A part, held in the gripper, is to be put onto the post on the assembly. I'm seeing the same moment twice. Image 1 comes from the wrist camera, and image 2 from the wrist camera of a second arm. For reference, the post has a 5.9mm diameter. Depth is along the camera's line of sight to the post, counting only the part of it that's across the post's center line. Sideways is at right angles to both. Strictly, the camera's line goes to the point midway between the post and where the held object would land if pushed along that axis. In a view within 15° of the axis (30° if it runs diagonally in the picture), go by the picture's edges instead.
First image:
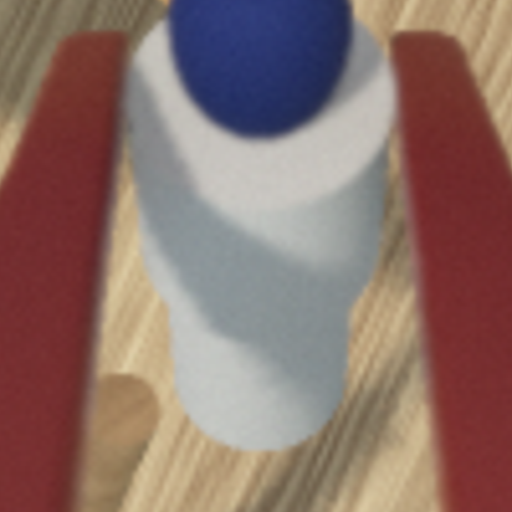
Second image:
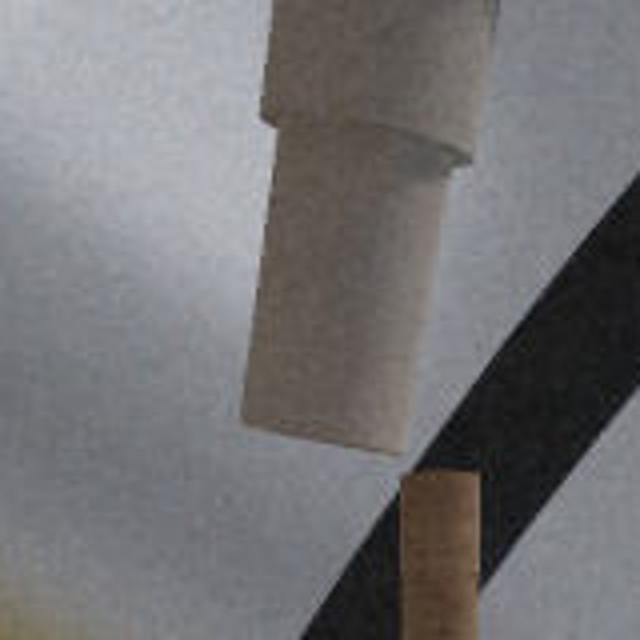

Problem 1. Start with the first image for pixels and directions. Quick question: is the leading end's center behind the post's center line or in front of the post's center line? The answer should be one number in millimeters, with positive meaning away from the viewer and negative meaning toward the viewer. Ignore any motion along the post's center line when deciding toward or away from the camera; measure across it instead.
6.0
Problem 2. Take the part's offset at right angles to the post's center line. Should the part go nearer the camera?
Yes
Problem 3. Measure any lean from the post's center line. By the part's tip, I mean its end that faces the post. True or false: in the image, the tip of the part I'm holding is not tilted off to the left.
True
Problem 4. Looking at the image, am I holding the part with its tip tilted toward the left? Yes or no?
No
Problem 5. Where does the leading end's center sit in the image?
(260, 372)
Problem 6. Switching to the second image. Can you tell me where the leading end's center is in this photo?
(322, 440)
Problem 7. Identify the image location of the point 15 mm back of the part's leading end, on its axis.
(353, 229)
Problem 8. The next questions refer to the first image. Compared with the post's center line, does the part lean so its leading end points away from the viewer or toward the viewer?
away
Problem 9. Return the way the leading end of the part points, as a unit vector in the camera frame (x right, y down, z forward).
[0.00, 0.55, 0.84]
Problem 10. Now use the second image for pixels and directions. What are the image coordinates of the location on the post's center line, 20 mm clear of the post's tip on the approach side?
(440, 185)
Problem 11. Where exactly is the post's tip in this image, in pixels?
(440, 475)
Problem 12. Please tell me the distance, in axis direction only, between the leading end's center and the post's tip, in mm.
3.1
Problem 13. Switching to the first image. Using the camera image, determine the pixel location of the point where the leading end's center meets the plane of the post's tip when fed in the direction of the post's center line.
(251, 390)
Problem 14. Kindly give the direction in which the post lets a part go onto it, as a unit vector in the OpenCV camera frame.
[-0.23, 0.54, 0.81]
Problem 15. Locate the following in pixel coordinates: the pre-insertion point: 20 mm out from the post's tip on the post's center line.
(174, 282)
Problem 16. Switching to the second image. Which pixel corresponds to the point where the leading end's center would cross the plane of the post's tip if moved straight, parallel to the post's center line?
(322, 482)
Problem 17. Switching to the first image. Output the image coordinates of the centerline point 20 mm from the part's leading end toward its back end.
(260, 242)
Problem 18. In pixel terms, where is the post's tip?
(122, 408)
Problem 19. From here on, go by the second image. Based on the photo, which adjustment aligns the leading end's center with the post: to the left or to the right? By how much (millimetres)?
8.9 mm right
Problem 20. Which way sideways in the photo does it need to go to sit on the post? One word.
right
